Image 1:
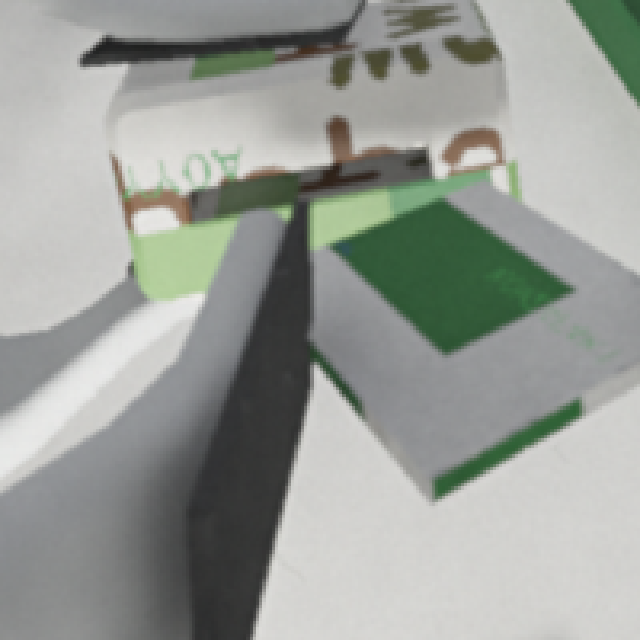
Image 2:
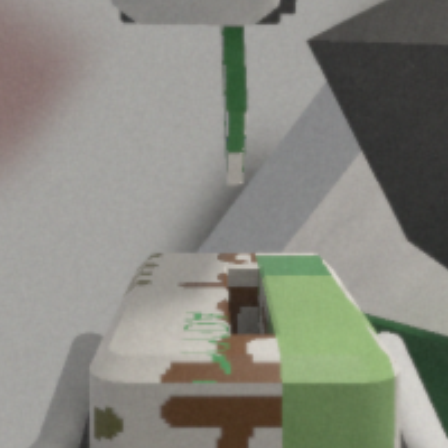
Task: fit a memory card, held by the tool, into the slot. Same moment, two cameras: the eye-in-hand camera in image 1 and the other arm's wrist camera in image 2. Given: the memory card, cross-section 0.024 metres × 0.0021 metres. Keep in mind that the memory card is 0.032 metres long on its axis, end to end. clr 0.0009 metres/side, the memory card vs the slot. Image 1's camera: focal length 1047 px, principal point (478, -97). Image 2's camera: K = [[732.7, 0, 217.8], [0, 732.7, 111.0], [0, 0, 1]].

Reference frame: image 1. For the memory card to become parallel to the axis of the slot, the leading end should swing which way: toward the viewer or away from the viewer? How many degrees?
4.9 deg toward
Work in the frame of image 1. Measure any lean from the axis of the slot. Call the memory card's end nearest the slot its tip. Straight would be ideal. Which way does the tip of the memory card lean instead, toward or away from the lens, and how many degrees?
Away from the lens, 4.9°
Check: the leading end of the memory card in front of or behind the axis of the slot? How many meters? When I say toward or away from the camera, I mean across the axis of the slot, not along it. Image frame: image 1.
0.0018 m in front
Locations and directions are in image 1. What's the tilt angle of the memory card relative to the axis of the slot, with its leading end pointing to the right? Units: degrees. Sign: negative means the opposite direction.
-23.0
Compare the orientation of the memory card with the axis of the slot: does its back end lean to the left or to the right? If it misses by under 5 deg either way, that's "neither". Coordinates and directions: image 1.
right
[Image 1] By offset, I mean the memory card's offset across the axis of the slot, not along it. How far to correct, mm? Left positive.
6.3 mm
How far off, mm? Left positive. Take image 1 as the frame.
-6.3 mm
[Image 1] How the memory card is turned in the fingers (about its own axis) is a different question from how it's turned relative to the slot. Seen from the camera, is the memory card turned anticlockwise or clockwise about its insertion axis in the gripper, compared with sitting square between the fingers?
Anticlockwise
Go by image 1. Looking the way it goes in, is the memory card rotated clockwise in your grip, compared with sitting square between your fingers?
No
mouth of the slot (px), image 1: (311, 186)
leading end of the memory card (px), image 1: (377, 233)
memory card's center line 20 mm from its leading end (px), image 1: (490, 327)
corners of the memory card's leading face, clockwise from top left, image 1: (253, 272), (483, 178), (486, 198), (258, 294)
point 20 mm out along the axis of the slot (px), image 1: (309, 292)
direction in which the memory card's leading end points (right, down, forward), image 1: [-0.52, -0.10, 0.85]
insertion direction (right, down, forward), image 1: [-0.14, -0.21, 0.97]
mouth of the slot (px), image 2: (247, 293)
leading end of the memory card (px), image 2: (235, 153)
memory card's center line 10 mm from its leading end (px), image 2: (232, 72)
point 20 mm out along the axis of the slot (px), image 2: (247, 99)
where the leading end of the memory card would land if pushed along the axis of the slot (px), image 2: (235, 278)
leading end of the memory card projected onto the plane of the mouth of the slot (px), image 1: (370, 165)
